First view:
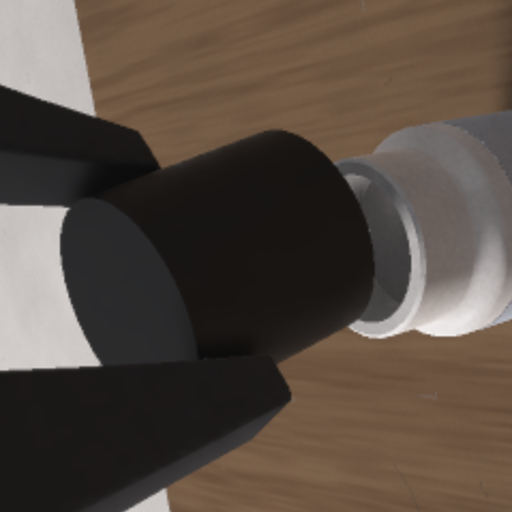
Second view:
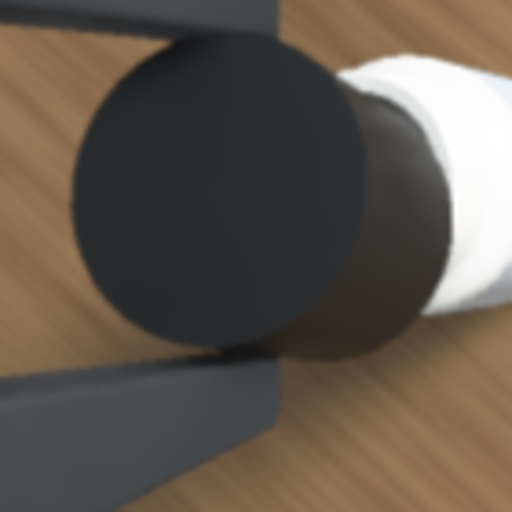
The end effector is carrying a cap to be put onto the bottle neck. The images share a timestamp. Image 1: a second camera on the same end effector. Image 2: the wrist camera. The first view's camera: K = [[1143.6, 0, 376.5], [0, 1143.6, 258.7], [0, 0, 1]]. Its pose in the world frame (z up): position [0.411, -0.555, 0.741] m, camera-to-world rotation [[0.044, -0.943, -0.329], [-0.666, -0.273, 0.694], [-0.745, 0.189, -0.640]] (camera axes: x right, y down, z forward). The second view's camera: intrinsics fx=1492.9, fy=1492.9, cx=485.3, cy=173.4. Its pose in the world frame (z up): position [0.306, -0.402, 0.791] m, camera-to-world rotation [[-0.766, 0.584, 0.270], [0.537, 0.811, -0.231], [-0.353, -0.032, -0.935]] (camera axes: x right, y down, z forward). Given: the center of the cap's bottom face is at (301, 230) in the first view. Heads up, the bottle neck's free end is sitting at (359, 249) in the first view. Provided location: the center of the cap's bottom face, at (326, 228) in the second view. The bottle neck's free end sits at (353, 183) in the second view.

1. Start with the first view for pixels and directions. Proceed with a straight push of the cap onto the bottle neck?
No. Swing the cap's back end 10° up in the image, pivoting on its leading end. Shift the cap 4 mm down in the image and 3 mm towards the camera. Then guide it straight on.
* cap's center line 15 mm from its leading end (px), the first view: (211, 271)
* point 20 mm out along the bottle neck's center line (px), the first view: (237, 279)
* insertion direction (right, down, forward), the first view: [0.74, -0.19, 0.64]
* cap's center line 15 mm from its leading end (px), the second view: (271, 207)
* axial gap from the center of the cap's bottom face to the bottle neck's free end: 7 mm
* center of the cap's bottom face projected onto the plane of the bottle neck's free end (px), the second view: (354, 228)
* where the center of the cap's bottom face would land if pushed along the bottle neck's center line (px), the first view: (340, 222)
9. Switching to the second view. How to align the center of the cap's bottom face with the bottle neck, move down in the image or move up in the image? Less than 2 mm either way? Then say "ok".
up
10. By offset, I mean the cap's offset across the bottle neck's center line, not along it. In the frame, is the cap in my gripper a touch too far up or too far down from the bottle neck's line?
down
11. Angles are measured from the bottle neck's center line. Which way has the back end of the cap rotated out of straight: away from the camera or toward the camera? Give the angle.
Toward the camera, 6°
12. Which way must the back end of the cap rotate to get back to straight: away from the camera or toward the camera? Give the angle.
Away from the camera, 6°
